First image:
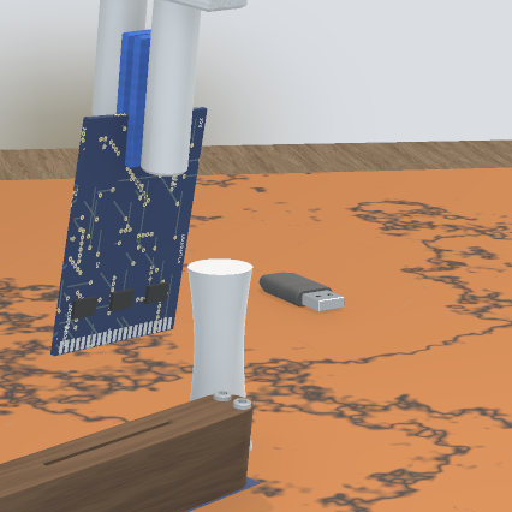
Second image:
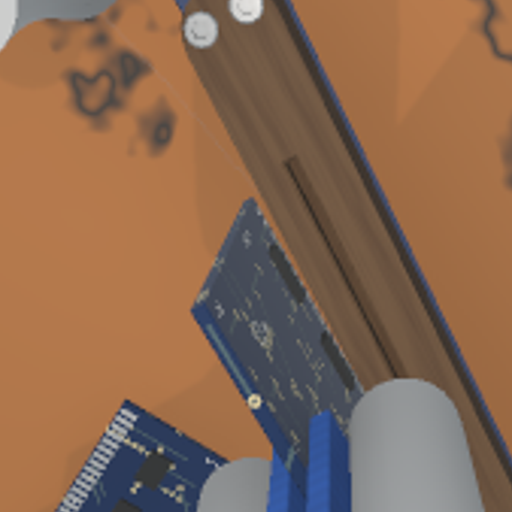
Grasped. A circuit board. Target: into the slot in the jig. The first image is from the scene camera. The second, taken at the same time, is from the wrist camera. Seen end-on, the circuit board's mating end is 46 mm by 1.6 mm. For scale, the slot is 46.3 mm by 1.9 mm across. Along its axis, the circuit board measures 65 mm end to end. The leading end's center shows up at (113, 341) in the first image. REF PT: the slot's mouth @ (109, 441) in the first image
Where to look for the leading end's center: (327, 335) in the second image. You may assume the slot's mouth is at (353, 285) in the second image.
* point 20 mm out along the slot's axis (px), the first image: (114, 374)
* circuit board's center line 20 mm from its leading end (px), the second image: (325, 374)
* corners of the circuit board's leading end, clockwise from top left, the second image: (244, 204), (254, 198), (403, 458), (394, 462)
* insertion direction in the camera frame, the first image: [-0.14, 0.96, 0.26]

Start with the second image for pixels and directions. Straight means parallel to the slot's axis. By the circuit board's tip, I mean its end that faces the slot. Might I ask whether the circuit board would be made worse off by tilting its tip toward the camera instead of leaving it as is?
No
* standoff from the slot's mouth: 27.8 mm
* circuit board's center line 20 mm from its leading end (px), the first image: (124, 272)

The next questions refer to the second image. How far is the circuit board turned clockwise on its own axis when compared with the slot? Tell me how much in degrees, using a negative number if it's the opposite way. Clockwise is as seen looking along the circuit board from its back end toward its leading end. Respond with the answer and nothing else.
-3
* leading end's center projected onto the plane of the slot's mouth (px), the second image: (327, 282)
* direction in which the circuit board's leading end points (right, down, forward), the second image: [0.01, -0.35, 0.94]
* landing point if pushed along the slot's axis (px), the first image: (106, 434)

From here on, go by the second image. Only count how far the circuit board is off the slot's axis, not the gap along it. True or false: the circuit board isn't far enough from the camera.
True

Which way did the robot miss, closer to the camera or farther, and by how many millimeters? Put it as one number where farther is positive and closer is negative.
-0.7 mm
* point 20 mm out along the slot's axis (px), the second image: (355, 322)

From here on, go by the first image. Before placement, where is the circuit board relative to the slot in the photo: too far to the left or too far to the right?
It's too far to the left.

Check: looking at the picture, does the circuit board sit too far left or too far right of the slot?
Too far left

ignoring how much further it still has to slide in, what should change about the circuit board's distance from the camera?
make it closer

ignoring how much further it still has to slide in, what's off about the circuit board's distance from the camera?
it's too far

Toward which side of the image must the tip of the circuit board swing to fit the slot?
Right

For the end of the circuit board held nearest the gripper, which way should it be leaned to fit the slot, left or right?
left
